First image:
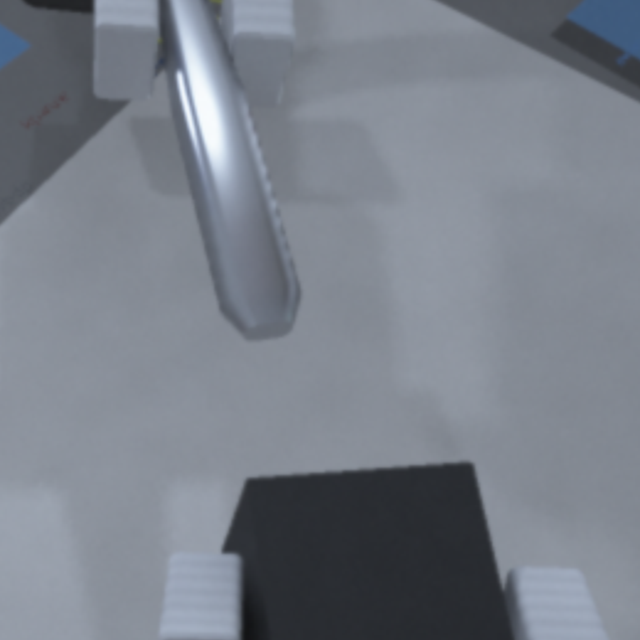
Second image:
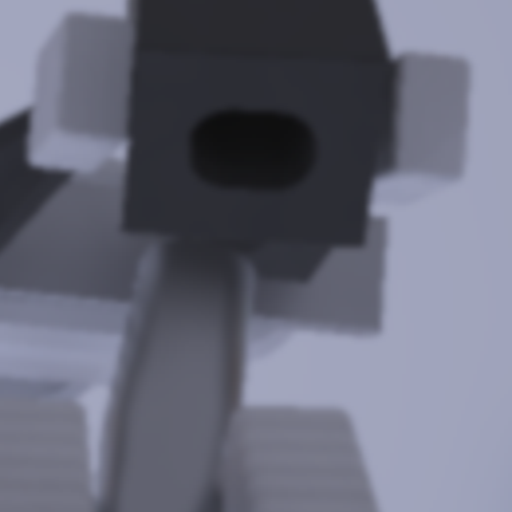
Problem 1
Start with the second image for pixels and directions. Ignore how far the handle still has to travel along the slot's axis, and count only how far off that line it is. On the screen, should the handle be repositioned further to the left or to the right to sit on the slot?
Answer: It should be repositioned further to the right.

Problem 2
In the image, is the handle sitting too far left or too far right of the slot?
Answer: Left

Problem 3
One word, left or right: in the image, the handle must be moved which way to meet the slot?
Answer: right

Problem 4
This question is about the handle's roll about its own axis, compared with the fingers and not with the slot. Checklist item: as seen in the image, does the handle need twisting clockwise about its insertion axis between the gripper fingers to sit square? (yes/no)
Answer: No

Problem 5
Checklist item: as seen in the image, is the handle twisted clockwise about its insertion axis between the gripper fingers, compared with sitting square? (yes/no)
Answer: Yes

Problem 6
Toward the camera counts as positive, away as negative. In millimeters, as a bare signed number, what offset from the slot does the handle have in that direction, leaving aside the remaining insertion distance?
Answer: -1

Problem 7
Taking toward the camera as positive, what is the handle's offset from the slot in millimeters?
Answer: -1 mm

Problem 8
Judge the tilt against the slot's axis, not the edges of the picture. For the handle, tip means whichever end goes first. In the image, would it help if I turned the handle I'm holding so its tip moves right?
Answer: No

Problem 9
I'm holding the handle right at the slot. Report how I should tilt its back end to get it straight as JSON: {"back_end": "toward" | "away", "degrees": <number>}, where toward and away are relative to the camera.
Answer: {"back_end": "away", "degrees": 2}

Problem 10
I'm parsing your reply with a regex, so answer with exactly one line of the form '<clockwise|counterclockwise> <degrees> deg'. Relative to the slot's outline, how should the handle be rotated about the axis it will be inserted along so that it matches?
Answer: counterclockwise 4 deg
